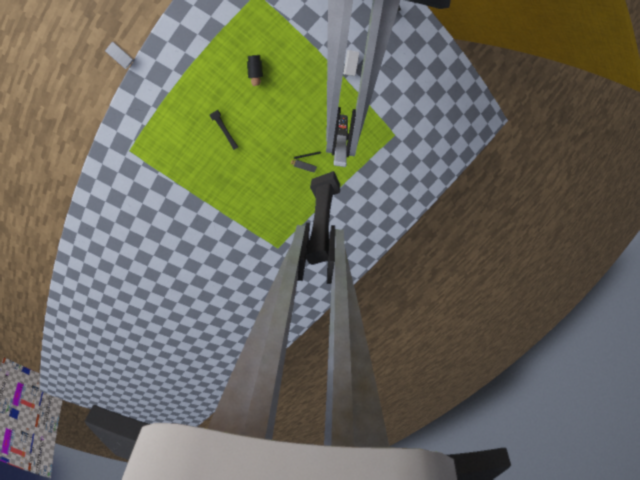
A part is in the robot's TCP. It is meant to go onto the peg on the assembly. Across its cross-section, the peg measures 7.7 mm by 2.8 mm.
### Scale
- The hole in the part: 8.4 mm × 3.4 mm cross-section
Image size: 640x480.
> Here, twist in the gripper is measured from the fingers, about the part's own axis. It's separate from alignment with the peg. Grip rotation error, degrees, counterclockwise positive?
+29°
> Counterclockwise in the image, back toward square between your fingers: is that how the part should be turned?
No
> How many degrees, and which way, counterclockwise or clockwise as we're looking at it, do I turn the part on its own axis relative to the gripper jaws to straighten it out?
29 degrees clockwise
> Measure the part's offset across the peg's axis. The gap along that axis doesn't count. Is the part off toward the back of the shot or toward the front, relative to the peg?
Toward the back
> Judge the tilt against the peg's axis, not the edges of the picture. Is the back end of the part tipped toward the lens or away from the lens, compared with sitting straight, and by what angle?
Away from the lens, 2°
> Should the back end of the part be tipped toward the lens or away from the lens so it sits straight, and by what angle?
Toward the lens, 2°
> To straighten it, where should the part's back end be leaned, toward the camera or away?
It should be leaned toward the camera.
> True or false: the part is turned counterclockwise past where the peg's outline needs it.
True
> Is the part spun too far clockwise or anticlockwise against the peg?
anticlockwise
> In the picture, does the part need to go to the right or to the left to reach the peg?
It needs to go to the right.
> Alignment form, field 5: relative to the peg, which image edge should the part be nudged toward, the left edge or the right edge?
Right edge
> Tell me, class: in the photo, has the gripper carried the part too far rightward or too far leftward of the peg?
It has carried it too far leftward.
